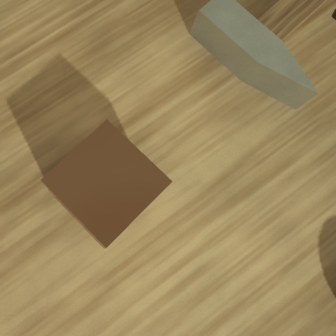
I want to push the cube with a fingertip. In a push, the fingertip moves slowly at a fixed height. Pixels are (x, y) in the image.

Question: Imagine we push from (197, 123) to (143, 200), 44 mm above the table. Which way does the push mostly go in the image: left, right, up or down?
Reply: down

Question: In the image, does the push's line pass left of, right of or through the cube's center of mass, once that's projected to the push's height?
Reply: Right of it

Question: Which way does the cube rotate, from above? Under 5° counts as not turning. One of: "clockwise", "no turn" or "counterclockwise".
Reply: clockwise
